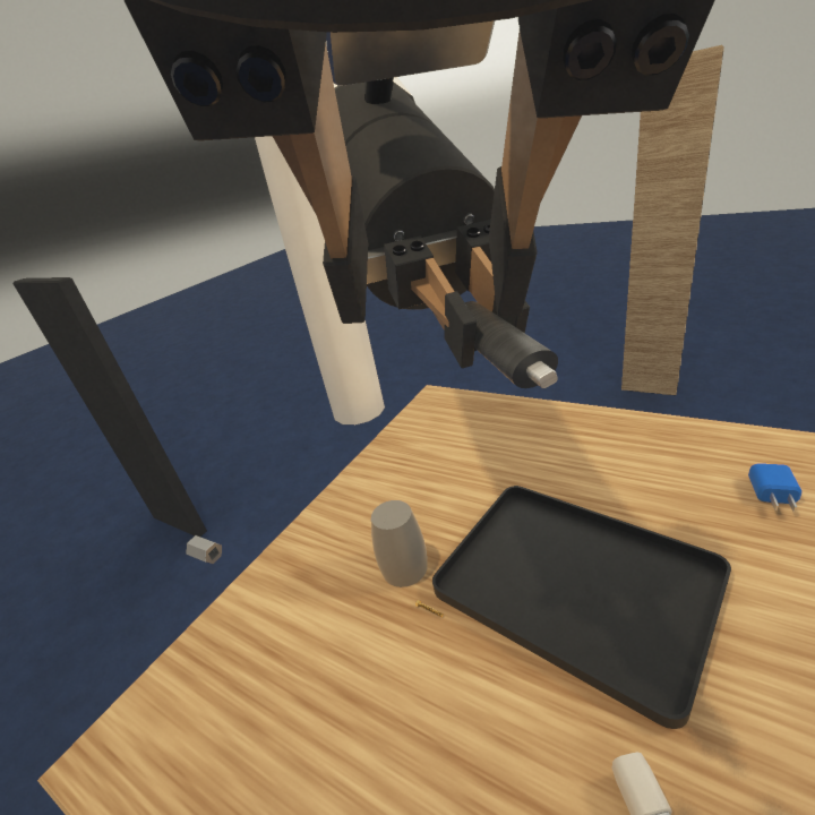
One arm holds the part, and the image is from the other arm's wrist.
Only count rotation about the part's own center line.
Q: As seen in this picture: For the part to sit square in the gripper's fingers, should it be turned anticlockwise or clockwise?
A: Clockwise
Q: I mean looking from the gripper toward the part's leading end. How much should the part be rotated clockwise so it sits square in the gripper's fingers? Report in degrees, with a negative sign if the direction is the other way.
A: -16.1
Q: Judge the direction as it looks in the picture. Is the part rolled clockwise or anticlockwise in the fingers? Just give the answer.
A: Anticlockwise
